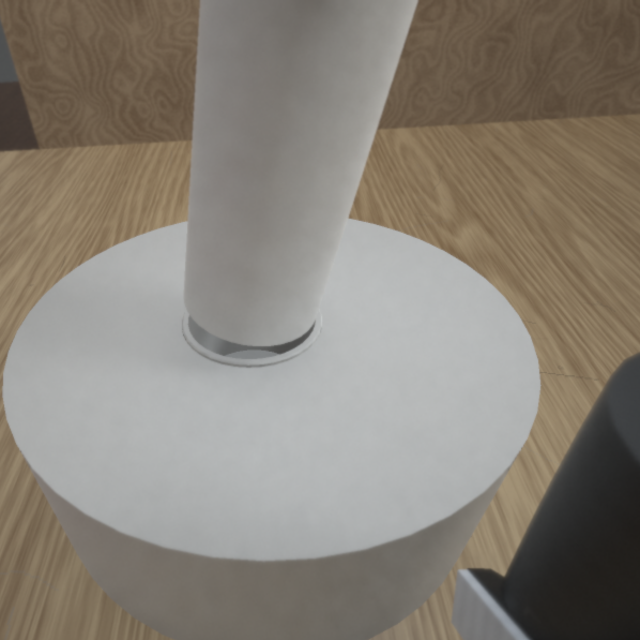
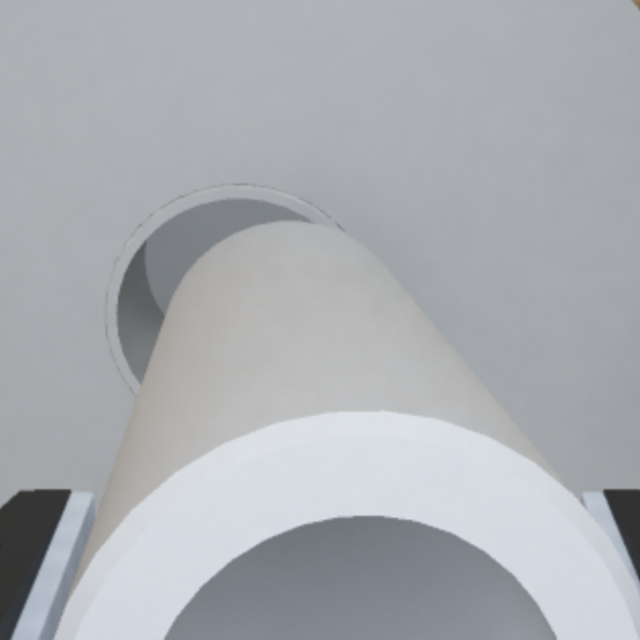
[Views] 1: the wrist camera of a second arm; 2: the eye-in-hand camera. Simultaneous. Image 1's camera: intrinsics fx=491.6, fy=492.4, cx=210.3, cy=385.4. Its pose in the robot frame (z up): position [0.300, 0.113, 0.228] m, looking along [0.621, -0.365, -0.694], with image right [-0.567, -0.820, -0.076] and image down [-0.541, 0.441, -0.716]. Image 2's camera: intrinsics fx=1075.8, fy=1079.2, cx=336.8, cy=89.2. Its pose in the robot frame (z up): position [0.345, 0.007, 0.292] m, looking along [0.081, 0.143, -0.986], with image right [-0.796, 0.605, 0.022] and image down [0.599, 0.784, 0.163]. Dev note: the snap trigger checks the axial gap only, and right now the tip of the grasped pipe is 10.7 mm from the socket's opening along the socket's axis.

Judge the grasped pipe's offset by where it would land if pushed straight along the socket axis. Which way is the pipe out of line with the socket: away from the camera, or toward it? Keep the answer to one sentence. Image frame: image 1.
It is out of line toward the camera.
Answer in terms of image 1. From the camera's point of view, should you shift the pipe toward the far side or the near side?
The far side
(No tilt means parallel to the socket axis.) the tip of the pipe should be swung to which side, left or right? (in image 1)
right
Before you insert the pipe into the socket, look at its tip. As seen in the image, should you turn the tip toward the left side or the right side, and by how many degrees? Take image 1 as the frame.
The right side, 10 degrees
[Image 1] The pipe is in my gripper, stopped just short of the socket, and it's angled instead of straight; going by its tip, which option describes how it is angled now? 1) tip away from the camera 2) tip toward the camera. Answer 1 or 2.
1
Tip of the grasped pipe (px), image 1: (250, 299)
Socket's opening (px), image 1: (251, 317)
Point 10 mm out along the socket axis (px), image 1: (250, 286)
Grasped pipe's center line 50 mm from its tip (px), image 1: (292, 72)
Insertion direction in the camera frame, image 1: [0.08, 0.72, 0.69]
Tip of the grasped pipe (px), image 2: (288, 348)
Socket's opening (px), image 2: (239, 318)
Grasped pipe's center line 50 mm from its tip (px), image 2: (313, 484)
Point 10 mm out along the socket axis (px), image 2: (234, 346)
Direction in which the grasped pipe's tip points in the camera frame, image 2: [-0.09, 0.00, 1.00]
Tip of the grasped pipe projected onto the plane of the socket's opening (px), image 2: (290, 318)
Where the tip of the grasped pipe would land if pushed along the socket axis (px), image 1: (251, 333)
